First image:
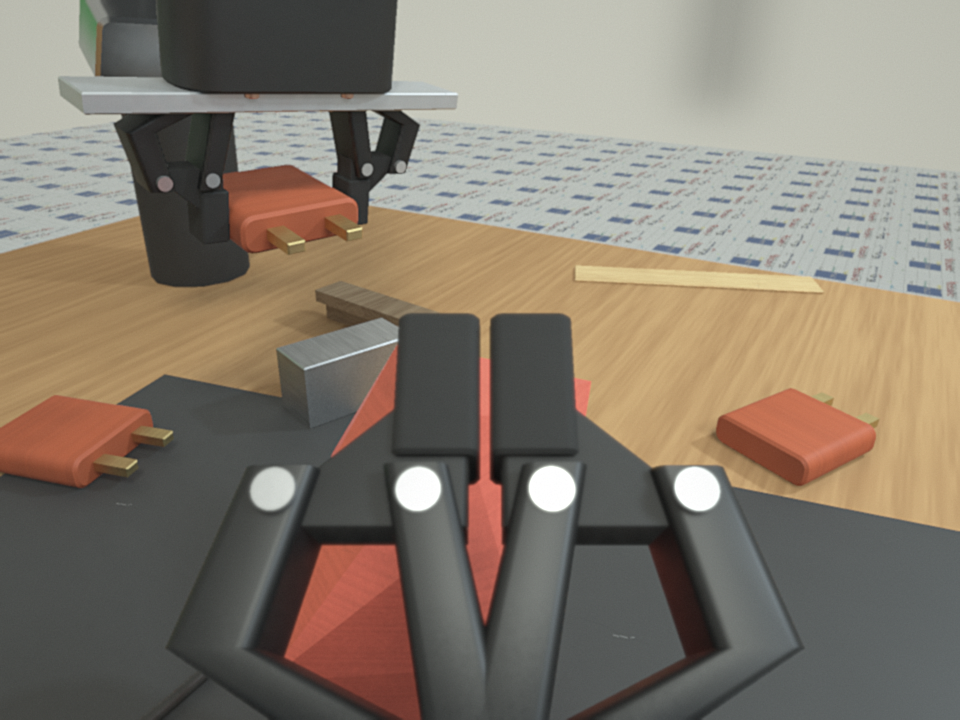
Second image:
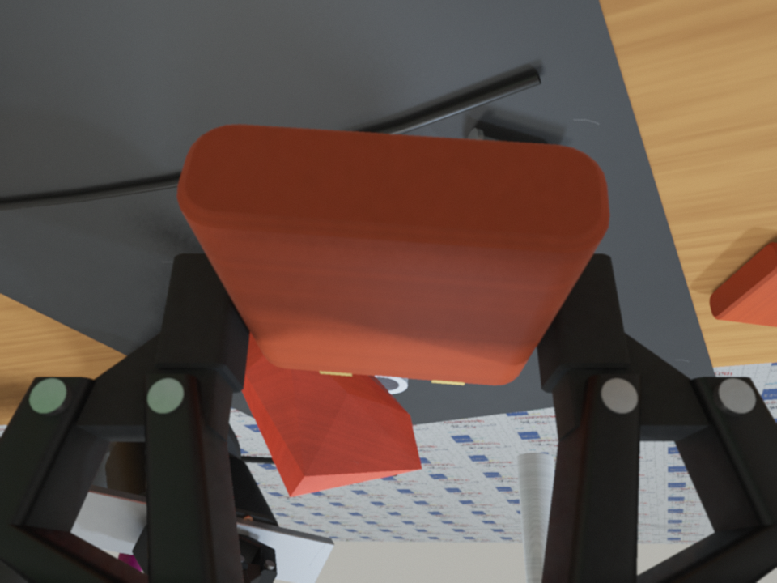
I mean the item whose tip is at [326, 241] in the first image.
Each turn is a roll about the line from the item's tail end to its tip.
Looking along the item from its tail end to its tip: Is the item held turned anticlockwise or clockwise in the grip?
clockwise
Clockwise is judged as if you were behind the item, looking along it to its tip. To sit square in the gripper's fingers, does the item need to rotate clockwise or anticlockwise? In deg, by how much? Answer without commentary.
anticlockwise, 5°
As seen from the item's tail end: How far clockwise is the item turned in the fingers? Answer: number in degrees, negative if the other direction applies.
5
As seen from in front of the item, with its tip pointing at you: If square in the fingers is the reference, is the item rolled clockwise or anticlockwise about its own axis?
anticlockwise
